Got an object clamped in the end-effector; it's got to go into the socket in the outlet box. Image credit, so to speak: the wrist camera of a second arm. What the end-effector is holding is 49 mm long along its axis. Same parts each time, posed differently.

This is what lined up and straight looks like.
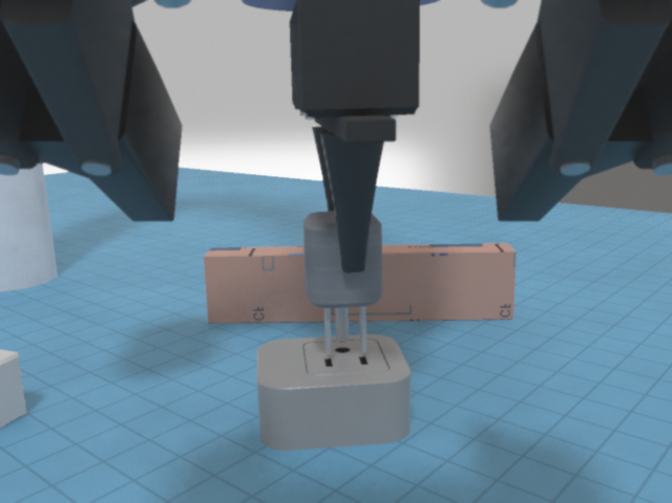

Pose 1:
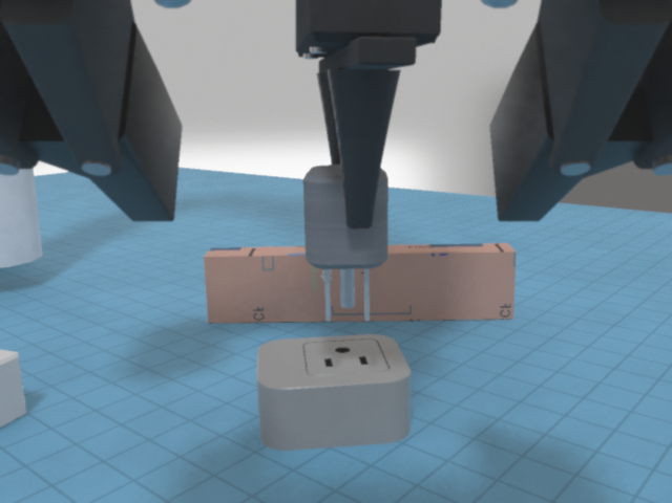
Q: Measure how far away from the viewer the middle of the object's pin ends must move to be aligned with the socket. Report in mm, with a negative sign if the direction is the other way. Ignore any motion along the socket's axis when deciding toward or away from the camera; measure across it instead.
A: 16.1
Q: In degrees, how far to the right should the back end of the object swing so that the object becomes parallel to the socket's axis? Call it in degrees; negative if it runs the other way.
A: 0
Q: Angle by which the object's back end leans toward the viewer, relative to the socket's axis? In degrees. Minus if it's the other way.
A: 1
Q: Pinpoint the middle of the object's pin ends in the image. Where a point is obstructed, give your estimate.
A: (347, 312)
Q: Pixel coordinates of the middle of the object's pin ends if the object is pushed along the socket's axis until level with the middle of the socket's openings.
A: (348, 374)
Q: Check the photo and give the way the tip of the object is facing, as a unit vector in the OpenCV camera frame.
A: [0.02, 0.96, 0.26]

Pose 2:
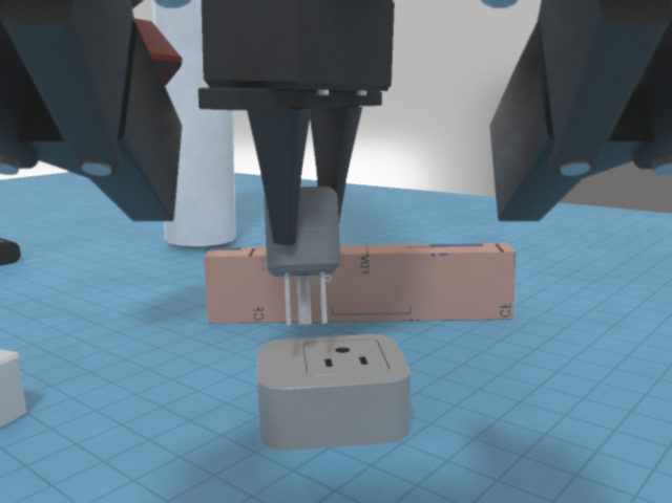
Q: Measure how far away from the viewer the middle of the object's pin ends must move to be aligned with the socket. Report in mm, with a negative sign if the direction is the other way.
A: 1.6
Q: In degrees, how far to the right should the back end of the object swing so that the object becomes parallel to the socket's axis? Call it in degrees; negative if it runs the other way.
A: 1
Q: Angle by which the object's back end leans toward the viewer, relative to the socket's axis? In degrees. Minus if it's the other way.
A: -20
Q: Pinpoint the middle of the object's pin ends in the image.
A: (305, 325)
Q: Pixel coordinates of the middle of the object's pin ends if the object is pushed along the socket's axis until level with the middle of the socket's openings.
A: (307, 358)
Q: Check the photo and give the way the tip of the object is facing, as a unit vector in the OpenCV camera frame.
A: [0.05, 0.99, -0.11]

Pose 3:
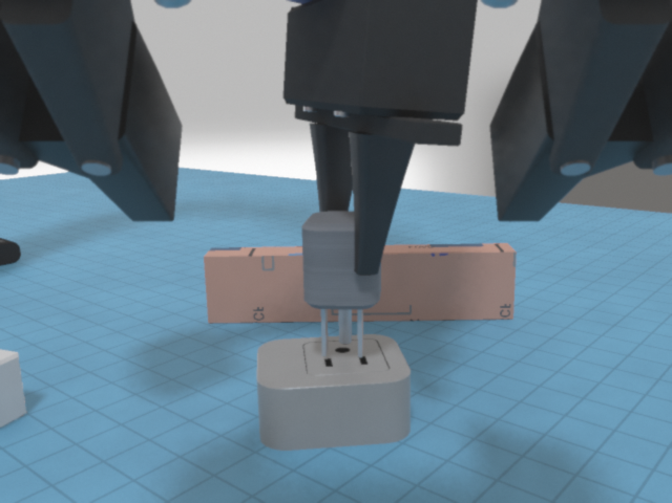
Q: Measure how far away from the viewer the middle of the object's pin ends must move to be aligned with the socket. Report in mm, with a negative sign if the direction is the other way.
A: 3.0
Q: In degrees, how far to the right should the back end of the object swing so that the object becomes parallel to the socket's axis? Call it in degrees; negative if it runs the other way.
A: 0
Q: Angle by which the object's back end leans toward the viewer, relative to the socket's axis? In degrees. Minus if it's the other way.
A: 0
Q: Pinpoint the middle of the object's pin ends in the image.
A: (344, 348)
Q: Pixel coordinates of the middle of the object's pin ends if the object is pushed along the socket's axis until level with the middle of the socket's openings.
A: (344, 359)
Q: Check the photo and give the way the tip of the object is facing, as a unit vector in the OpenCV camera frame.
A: [0.02, 0.97, 0.24]

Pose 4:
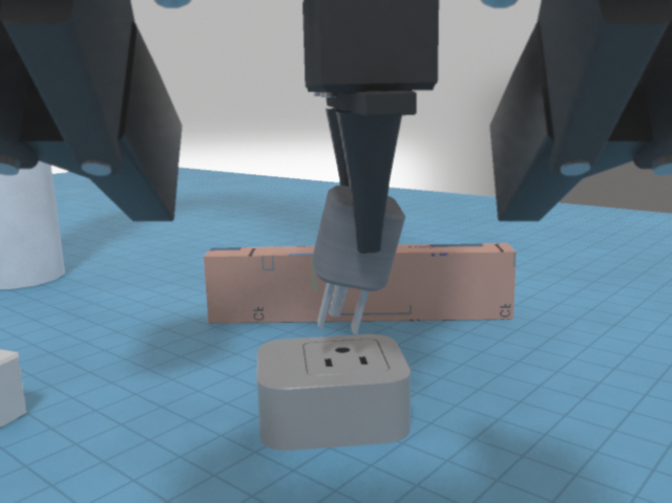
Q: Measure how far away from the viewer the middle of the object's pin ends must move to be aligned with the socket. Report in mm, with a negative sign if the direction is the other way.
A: -3.9
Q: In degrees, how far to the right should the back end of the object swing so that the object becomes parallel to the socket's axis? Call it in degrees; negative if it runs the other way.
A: -14
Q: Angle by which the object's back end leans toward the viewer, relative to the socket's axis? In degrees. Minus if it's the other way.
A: 5
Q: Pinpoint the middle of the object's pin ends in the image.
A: (335, 321)
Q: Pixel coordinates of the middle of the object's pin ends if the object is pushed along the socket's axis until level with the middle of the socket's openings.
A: (336, 352)
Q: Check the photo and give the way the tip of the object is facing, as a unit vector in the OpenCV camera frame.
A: [-0.23, 0.92, 0.31]

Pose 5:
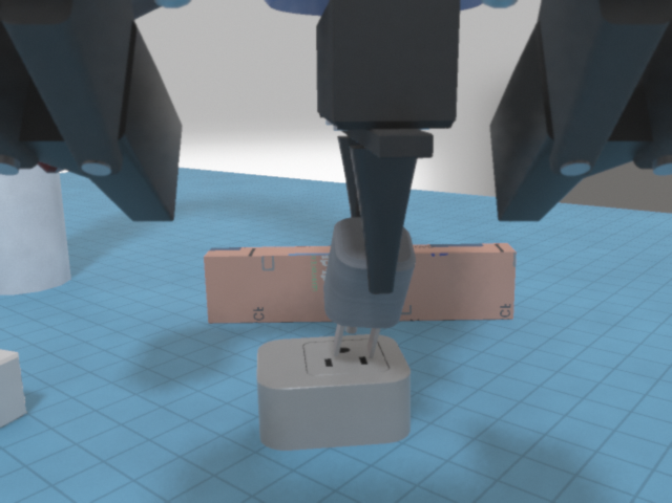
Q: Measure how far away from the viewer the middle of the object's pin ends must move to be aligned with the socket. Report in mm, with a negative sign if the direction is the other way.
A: -3.3
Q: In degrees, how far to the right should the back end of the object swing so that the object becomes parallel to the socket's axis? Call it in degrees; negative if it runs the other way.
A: -10
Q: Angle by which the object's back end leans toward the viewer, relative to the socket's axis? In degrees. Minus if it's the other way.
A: 25
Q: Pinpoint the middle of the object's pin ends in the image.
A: (351, 341)
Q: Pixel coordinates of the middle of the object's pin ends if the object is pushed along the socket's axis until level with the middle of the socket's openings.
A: (351, 352)
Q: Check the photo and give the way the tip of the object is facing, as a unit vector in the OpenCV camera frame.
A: [-0.14, 0.78, 0.61]
